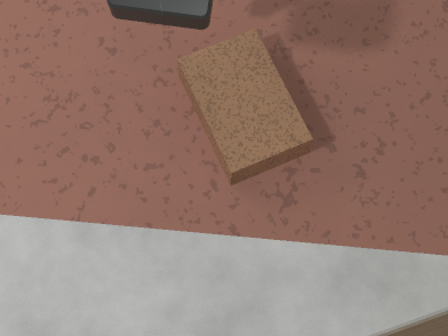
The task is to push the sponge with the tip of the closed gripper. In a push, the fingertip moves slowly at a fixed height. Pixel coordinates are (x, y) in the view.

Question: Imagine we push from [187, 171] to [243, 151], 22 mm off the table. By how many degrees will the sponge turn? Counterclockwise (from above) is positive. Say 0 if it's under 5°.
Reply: 18
